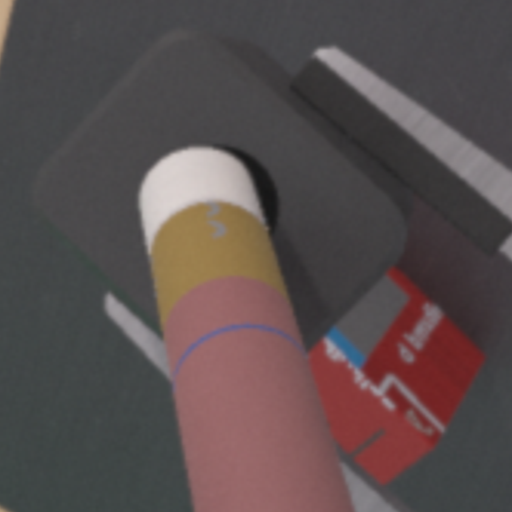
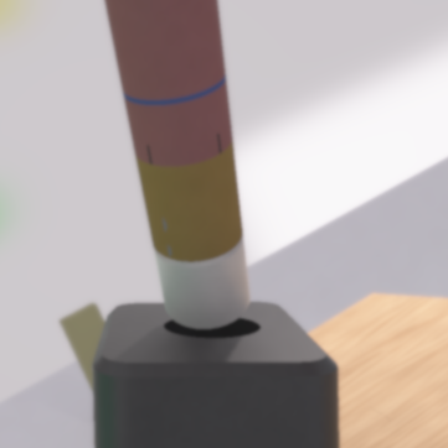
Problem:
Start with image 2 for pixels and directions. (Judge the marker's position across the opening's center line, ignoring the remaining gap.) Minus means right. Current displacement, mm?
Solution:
0.6 mm
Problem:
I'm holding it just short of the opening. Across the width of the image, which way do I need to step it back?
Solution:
To the right.
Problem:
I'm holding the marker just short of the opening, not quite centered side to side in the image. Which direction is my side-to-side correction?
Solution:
Rightward.
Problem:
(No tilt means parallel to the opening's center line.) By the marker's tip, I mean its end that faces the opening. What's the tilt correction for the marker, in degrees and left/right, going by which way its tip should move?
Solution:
5.6° left
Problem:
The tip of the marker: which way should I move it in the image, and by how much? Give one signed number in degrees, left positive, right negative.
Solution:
5.6°
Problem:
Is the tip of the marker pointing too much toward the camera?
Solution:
No
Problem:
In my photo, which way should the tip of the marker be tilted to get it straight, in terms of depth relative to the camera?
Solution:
Toward the camera
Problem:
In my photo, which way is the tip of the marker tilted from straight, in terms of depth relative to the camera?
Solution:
Away from the camera
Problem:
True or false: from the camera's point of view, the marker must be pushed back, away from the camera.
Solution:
False
